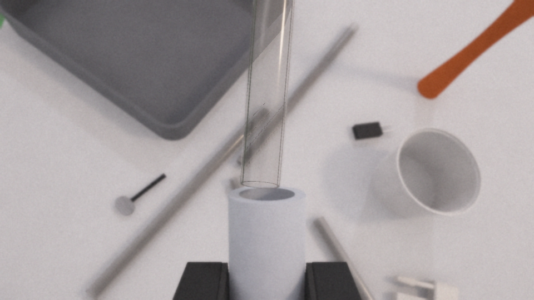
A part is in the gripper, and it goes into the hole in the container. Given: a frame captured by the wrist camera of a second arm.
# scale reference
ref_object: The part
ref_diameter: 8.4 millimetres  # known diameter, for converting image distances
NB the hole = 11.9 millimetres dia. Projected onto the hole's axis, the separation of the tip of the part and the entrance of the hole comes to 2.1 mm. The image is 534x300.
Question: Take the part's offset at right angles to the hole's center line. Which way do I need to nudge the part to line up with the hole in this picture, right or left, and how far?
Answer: Right, 2 mm
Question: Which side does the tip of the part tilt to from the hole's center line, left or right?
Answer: left
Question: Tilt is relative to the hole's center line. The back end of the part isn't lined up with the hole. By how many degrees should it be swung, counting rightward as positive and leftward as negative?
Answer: -5°
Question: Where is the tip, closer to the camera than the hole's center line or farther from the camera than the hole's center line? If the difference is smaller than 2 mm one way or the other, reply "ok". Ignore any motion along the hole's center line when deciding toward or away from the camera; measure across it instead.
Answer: ok
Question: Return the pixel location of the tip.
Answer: (259, 184)
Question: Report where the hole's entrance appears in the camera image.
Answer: (266, 193)
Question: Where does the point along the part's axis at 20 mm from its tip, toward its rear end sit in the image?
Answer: (267, 88)
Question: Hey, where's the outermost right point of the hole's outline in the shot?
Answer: (295, 193)
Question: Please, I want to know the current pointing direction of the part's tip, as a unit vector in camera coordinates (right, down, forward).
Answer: [-0.08, 0.99, 0.06]
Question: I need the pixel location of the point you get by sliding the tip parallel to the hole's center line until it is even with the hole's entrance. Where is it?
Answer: (259, 194)
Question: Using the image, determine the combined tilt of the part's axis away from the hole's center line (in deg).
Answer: 5
